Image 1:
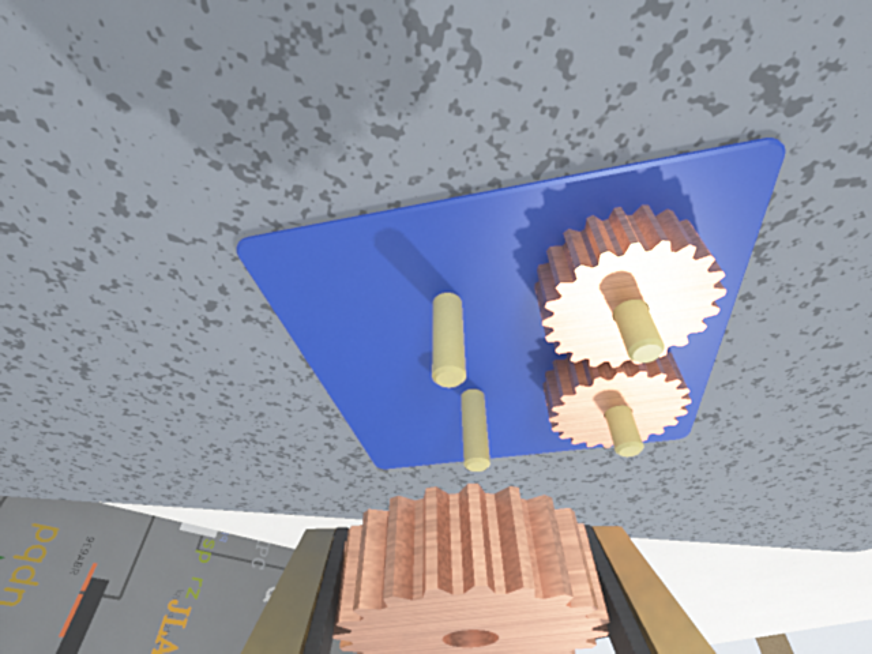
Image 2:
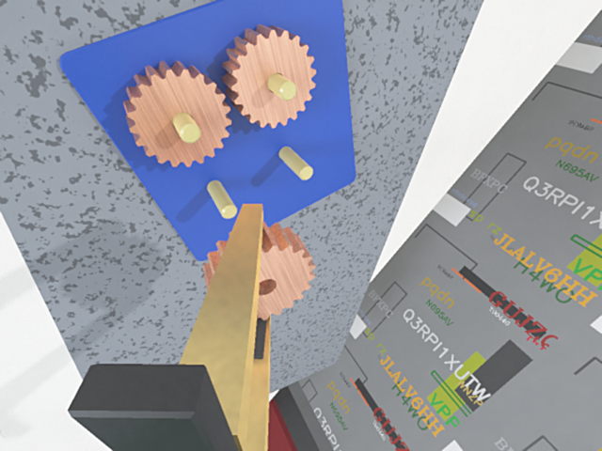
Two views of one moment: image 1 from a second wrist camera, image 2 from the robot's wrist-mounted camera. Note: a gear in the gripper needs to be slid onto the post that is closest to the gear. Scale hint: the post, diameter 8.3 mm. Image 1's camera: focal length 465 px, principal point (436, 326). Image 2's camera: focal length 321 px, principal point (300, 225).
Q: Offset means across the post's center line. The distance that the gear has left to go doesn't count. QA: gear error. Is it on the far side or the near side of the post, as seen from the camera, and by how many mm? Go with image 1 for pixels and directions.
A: Near side, 2.0 mm
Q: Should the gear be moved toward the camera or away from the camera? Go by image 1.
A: away from the camera
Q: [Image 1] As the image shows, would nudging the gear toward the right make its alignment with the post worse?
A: Yes
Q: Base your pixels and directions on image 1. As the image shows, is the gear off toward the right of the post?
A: Yes
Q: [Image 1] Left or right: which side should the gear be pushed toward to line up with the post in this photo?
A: left
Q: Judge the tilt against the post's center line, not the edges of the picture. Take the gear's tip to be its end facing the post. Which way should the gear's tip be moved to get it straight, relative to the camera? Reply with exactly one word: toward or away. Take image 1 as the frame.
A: toward
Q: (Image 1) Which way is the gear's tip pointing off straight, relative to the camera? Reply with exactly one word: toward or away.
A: away
